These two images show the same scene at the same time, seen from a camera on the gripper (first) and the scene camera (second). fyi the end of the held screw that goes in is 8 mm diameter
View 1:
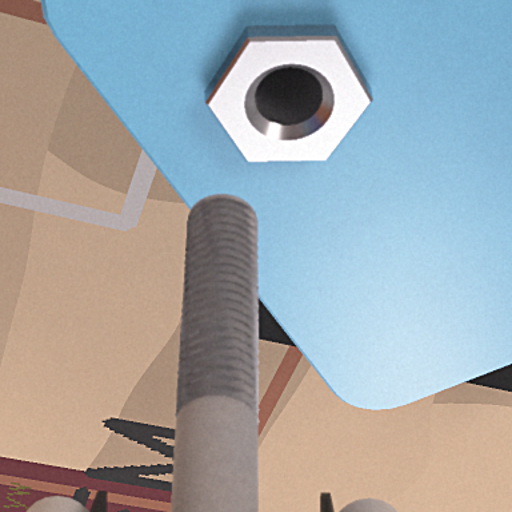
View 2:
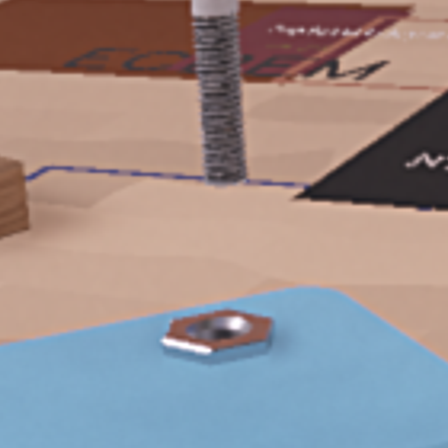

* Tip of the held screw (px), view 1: (222, 220)
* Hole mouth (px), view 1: (289, 103)
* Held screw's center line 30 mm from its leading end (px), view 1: (216, 429)
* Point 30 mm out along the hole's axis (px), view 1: (308, 267)
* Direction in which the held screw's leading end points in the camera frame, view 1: [0.01, -0.75, 0.66]
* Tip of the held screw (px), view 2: (225, 181)
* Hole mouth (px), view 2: (218, 328)
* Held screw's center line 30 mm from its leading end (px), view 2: (215, 7)
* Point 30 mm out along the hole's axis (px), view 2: (207, 161)
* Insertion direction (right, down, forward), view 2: [0.08, 0.93, 0.36]
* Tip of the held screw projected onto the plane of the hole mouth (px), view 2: (233, 310)
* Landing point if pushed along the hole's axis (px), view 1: (216, 94)

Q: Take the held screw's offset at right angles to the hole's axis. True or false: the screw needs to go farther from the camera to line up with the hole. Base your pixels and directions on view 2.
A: False

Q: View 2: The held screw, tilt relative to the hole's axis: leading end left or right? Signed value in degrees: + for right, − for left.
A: 0

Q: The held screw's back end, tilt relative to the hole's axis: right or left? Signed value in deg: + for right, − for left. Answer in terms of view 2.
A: 0

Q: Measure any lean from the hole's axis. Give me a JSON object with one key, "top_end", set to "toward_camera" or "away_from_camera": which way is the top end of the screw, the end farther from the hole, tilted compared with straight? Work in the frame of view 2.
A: {"top_end": "away_from_camera"}
